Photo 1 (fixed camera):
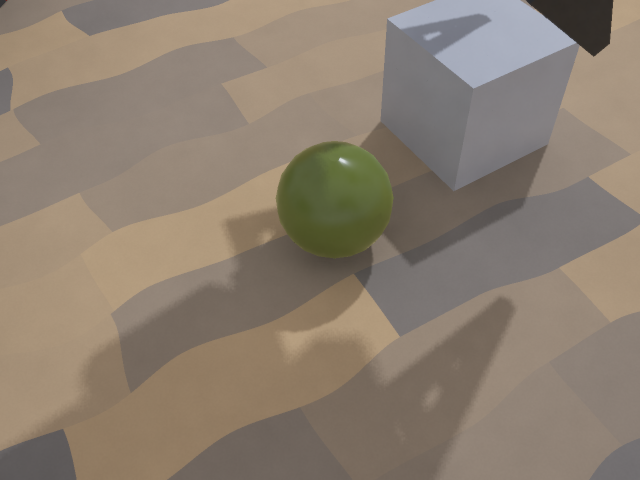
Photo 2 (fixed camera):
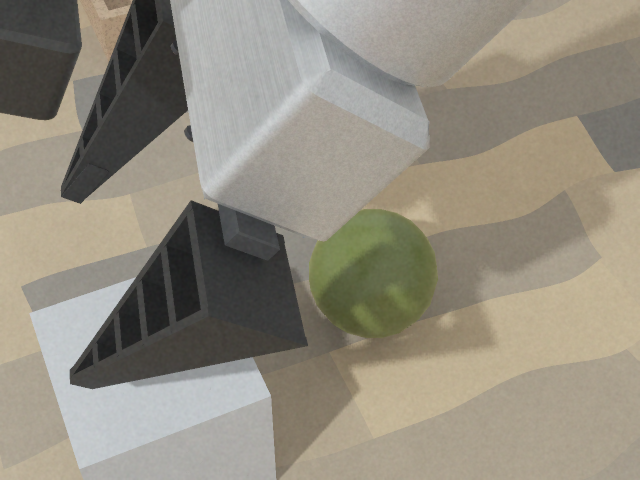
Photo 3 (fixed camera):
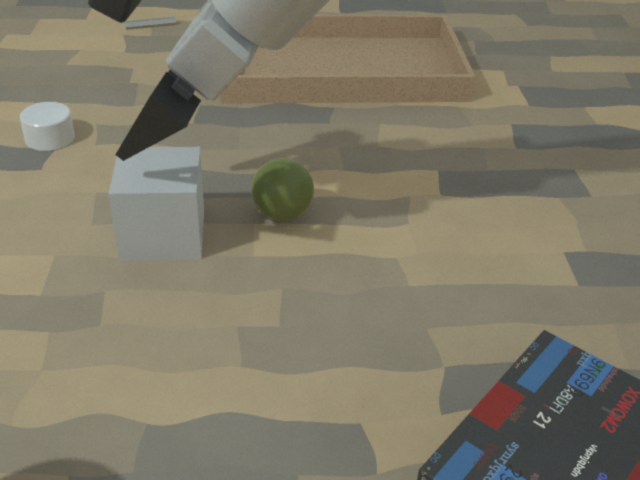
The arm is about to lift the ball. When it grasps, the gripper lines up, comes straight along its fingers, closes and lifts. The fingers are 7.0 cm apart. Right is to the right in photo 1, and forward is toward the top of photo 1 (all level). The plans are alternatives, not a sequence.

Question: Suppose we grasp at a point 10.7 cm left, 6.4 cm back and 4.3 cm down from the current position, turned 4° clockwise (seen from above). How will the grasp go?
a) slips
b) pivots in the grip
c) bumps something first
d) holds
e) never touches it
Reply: a

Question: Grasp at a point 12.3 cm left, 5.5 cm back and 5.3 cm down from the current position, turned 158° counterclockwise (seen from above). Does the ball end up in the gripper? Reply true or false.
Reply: false

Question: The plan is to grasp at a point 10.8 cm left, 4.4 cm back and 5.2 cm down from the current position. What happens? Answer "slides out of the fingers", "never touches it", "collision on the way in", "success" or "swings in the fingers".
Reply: collision on the way in
